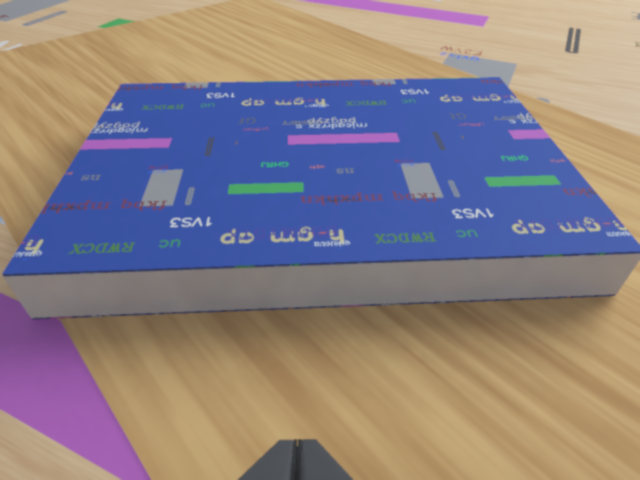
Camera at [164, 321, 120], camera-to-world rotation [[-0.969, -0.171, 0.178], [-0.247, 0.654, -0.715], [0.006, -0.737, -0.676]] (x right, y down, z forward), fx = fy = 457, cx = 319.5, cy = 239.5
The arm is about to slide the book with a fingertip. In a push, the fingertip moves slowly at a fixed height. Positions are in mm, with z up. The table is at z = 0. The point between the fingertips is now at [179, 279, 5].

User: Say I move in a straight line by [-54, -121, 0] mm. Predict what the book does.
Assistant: It slides, and turns counterclockwise by about 25° (seen from above).

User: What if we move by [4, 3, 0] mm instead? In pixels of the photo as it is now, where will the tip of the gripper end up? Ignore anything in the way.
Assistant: [280, 472]

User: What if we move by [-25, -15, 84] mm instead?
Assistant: [494, 136]

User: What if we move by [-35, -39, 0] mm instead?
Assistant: [453, 360]

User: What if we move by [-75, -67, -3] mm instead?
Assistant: [579, 318]
